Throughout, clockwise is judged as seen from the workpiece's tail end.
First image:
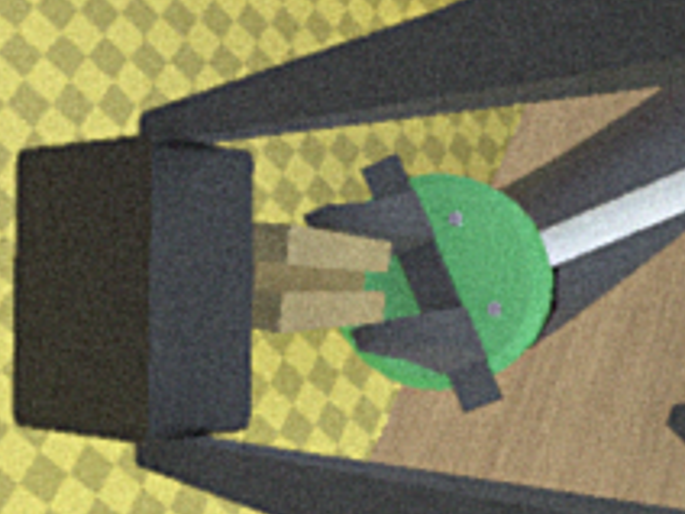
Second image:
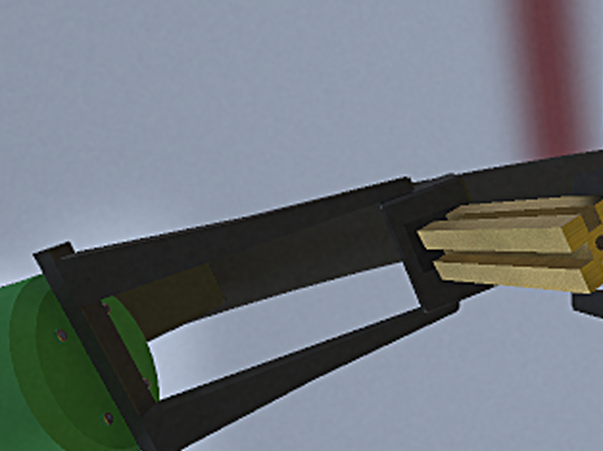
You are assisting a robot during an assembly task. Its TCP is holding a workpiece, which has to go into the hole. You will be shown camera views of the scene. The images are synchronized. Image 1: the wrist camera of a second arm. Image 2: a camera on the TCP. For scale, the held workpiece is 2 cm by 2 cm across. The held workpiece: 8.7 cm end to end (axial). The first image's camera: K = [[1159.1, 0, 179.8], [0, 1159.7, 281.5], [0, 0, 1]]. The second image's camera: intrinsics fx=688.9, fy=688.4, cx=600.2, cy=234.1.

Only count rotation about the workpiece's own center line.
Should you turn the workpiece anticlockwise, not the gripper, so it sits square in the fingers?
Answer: no
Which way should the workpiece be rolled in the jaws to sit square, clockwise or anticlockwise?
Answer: clockwise
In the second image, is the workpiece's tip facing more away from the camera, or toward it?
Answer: away
